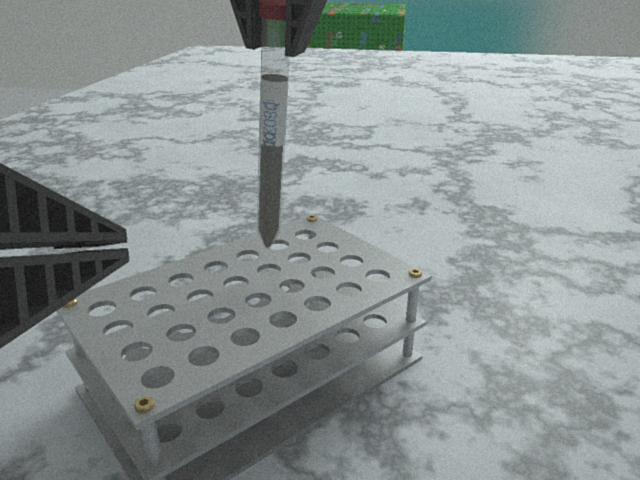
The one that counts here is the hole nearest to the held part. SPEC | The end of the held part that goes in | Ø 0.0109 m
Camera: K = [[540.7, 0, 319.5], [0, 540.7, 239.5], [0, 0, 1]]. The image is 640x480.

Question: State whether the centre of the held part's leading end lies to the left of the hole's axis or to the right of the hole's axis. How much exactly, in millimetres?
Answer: 0.1 mm left

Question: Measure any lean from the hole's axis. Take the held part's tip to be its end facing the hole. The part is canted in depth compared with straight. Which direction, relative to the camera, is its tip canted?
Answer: Away from the camera

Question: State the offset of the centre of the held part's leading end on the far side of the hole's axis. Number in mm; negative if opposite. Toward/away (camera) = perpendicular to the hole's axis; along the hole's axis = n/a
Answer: -0.3

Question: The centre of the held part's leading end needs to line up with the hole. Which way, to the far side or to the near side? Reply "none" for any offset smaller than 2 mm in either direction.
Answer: none

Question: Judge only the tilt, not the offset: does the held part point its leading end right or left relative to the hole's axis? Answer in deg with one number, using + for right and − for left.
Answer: -4.1
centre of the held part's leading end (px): [267, 247]
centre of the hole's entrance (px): [268, 269]
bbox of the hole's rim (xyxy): [256, 263, 281, 276]
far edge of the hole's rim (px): [268, 263]
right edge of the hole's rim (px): [281, 269]
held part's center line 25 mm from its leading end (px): [269, 200]
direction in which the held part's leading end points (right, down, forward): [-0.09, 0.84, 0.53]
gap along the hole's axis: 12.1 mm
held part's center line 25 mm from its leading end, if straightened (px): [265, 198]
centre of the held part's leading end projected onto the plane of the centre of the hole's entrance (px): [268, 270]
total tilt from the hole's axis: 6.6°
